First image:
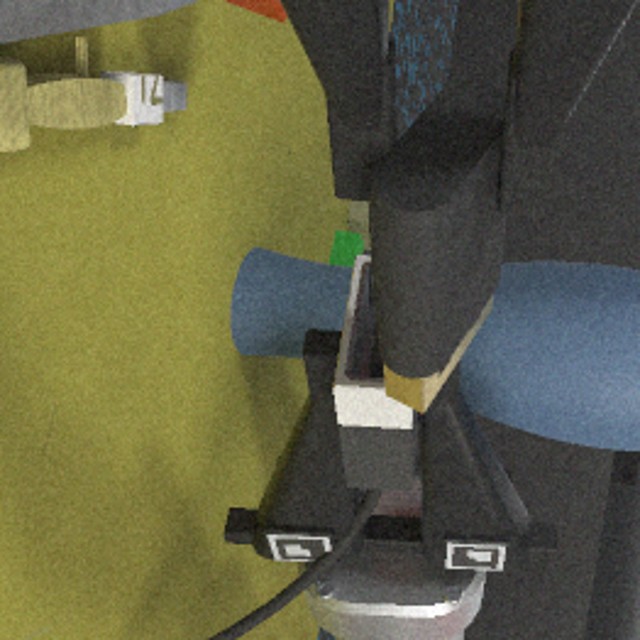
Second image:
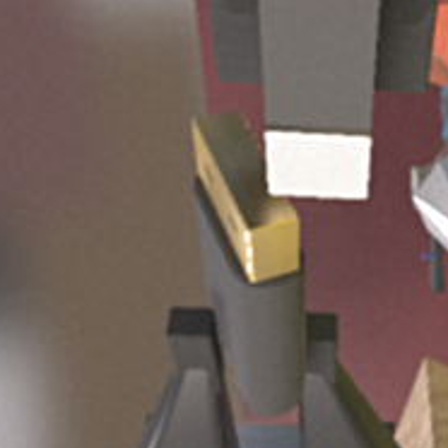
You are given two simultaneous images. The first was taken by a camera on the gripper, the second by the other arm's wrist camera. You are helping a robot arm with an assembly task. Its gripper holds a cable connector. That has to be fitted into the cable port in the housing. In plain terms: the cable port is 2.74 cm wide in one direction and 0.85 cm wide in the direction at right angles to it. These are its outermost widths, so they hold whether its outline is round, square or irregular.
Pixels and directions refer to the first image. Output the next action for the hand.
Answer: Swing the cable connector's back end 4 degrees away from the viewer, pivoting on its tip. Twist it 25 degrees anticlockwise, as seen from its back end. Shift the cable connector 10.9 mm to the left and 9.5 mm away from the viewer. Then guide it straight in.

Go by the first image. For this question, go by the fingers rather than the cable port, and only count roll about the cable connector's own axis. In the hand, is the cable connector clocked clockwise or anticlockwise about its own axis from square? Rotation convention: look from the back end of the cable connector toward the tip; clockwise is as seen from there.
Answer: clockwise
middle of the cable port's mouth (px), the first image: (381, 319)
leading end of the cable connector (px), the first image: (440, 350)
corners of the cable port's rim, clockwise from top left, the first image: (367, 264), (410, 267), (397, 379), (350, 375)
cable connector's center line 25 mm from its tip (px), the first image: (442, 262)
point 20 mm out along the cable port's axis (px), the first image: (377, 244)
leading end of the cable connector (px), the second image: (242, 165)
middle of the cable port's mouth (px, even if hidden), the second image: (323, 120)
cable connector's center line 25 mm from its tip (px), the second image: (251, 273)
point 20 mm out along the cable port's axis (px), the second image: (322, 205)
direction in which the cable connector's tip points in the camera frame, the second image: [0.09, -0.64, -0.76]
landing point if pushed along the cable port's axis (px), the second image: (241, 153)
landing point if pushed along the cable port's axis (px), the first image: (440, 358)
